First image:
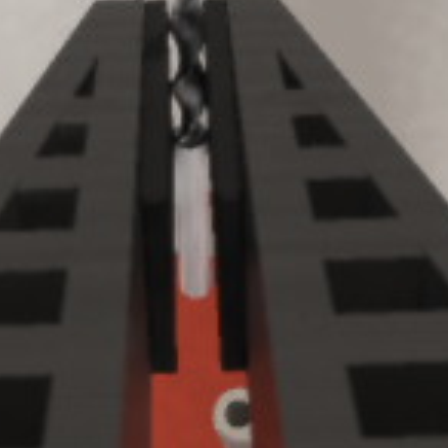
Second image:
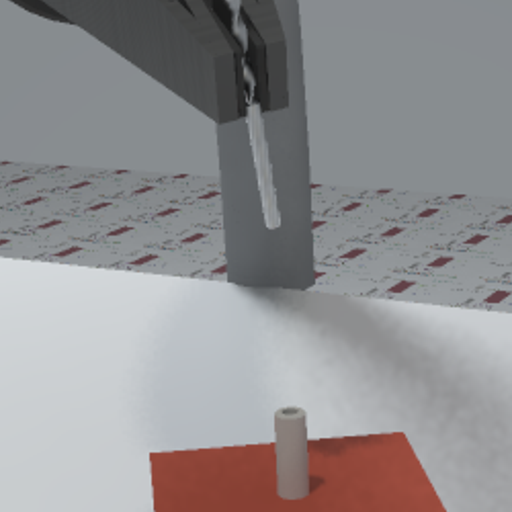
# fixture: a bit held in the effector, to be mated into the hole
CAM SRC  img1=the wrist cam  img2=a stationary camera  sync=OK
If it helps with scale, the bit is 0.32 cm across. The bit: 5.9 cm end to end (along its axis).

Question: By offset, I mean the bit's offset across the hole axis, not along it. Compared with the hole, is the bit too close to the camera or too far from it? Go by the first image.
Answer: Too close

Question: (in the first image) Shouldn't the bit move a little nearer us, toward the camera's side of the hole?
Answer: No

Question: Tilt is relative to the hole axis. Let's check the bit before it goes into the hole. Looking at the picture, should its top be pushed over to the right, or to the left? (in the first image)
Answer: Left
